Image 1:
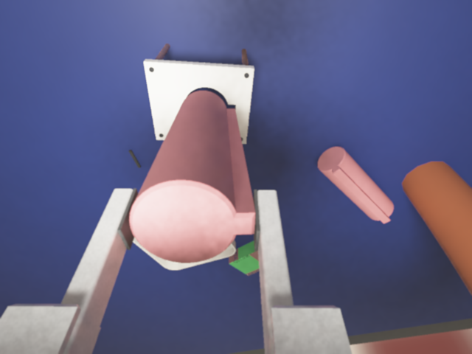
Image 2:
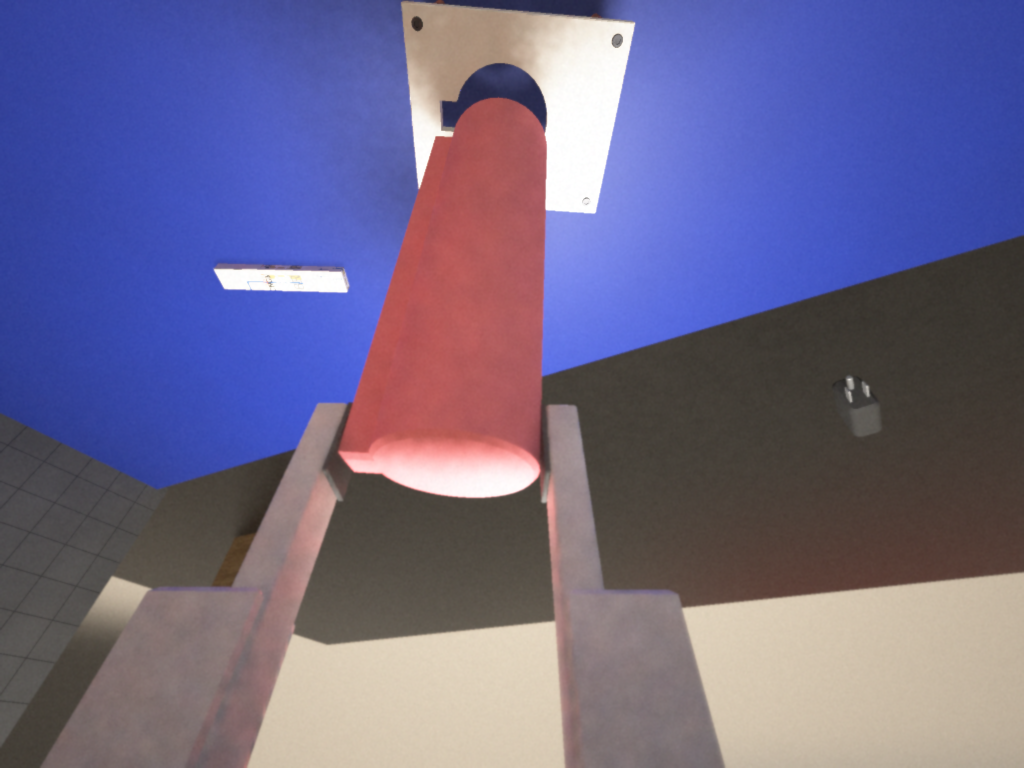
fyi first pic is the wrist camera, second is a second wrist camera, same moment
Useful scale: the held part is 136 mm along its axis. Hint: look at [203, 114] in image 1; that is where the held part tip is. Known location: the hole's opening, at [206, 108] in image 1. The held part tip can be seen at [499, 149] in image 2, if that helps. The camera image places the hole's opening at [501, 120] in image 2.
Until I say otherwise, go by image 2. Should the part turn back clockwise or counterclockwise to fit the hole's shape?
clockwise
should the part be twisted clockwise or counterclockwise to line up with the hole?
clockwise
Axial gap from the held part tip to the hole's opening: 20.2 mm
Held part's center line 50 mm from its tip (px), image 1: [200, 137]
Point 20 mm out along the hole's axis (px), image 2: [499, 135]
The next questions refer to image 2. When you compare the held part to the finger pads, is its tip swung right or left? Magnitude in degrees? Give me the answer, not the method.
Right, 3 degrees
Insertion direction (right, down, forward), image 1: [-0.01, -0.66, 0.75]
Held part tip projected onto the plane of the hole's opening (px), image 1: [205, 103]
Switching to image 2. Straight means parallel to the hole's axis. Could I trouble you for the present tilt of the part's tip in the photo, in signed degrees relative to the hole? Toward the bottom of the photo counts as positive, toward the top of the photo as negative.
-11°
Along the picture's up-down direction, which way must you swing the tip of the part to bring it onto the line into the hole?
Downward
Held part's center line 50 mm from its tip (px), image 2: [488, 228]
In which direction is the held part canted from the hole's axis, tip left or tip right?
Right
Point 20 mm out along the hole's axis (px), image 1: [204, 120]
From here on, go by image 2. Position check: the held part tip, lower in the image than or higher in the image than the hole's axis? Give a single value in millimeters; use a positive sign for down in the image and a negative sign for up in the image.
5.1
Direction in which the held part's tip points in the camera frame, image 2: [0.06, -0.84, 0.54]
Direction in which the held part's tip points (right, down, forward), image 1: [-0.06, -0.50, 0.86]
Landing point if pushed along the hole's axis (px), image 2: [501, 134]
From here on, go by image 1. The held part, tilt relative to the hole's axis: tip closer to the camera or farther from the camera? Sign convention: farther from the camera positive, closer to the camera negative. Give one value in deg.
11
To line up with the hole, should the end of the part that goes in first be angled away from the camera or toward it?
toward
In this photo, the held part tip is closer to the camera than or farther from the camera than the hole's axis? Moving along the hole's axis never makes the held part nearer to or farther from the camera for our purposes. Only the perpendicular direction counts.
Closer
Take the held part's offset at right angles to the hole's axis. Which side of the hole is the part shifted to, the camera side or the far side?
The camera side, 5.0 mm.
